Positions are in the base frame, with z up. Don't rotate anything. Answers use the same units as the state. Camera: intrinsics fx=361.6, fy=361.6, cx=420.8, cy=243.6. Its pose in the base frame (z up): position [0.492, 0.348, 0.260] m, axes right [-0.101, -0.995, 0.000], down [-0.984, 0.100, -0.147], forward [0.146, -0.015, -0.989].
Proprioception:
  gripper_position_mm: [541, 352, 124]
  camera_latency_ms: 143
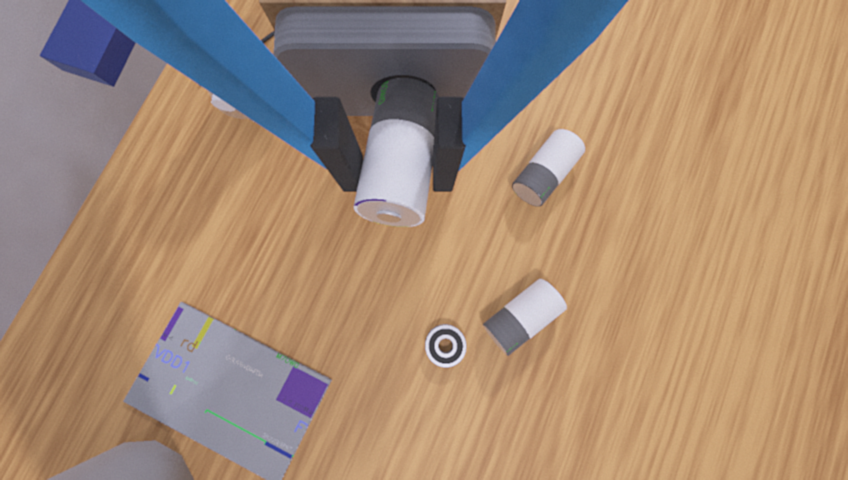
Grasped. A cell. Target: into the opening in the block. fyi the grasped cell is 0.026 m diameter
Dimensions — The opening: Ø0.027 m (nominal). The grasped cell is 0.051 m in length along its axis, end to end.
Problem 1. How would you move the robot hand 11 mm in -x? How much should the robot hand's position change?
[-11, 0, 0]
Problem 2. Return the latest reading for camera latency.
143 ms
